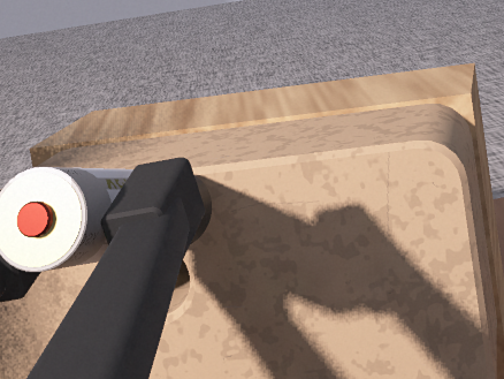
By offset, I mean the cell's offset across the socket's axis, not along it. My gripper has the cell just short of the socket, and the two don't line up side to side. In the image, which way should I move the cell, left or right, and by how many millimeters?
Left, 6.9 mm
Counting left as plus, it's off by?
-6.9 mm
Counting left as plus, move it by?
6.9 mm
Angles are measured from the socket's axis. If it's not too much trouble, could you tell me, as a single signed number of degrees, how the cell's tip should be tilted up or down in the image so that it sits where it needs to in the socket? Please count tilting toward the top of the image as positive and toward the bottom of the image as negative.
+17.2°
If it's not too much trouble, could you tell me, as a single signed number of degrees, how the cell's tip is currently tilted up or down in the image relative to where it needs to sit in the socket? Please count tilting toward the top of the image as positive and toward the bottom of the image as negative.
-17.2°
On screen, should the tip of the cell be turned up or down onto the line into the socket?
up
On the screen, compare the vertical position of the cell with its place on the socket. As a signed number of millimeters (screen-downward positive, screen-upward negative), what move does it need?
+16.3 mm
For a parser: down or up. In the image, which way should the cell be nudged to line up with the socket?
down
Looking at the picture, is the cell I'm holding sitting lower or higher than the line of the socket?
higher
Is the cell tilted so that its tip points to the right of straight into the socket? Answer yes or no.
yes
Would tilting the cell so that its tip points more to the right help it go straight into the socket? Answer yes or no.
no
